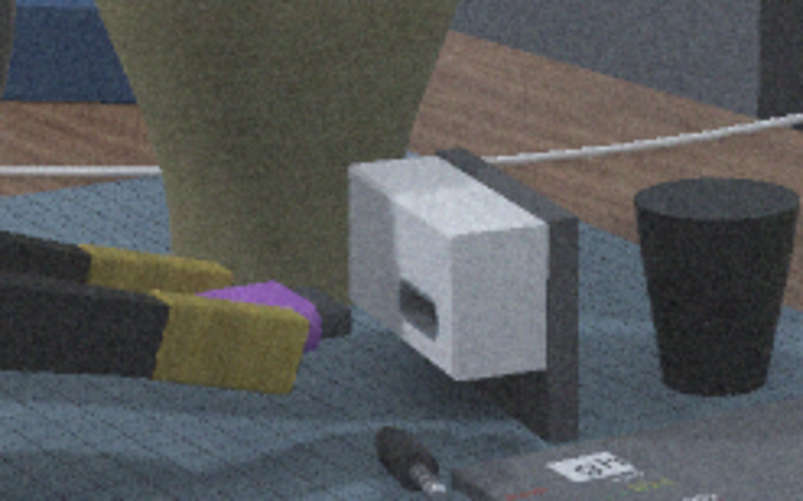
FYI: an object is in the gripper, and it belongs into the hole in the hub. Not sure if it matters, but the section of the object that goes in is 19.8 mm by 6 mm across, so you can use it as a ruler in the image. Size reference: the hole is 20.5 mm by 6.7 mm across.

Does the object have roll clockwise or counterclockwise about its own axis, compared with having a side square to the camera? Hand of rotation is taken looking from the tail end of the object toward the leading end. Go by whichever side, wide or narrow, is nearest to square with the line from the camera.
Clockwise
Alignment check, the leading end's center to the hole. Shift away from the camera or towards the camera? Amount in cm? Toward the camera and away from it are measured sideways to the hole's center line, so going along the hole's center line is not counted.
Away, 0.26 cm
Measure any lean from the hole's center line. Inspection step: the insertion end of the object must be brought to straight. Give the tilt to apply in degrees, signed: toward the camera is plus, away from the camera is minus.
6°
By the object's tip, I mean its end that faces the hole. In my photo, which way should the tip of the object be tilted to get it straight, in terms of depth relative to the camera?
Toward the camera
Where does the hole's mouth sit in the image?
[418, 308]
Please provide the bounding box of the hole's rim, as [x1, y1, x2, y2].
[400, 283, 436, 334]
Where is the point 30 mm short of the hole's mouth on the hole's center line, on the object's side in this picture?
[270, 328]
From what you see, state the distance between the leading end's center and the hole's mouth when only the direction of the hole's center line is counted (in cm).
1.84 cm
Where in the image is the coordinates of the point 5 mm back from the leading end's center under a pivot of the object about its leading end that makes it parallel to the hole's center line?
[306, 313]
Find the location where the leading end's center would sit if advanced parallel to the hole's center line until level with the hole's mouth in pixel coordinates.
[421, 298]
